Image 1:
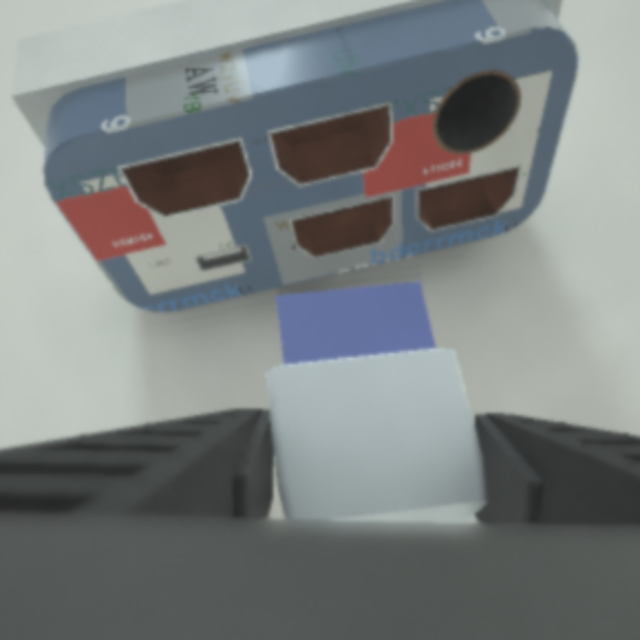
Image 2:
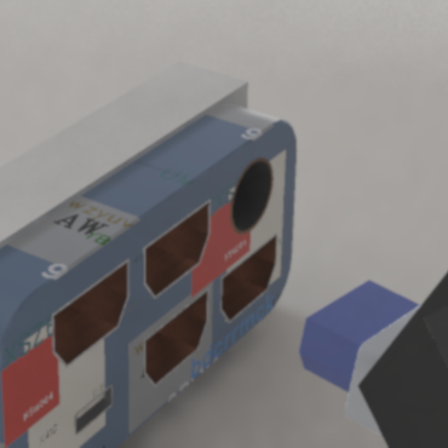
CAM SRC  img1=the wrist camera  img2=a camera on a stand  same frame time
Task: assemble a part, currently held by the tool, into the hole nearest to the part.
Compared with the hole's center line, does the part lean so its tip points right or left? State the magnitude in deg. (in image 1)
Right, 4°
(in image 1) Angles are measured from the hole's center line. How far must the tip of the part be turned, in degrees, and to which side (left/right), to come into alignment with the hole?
4 degrees, left
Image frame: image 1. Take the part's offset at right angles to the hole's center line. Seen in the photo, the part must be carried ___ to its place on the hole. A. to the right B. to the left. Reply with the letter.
A
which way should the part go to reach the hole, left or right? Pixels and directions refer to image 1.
right
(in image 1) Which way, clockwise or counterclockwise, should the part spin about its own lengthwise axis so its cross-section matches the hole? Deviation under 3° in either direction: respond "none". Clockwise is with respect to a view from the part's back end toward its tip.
Counterclockwise
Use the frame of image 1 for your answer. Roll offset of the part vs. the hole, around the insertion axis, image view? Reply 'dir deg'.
cw 7
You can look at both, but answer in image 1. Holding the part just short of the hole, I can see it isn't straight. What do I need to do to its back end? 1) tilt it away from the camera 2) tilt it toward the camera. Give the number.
2
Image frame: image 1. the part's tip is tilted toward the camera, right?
yes
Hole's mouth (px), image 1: [333, 148]
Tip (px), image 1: [346, 310]
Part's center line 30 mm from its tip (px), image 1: [375, 475]
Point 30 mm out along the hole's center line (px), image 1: [365, 252]
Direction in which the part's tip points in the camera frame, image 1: [-0.13, -0.90, 0.41]
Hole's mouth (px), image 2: [177, 252]
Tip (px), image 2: [331, 325]
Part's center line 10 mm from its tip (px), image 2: [372, 347]
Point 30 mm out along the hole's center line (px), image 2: [294, 295]
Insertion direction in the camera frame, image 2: [-0.83, -0.25, 0.49]
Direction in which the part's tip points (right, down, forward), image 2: [-0.79, -0.35, 0.51]
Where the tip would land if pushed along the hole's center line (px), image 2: [161, 261]
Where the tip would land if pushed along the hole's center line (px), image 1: [304, 152]
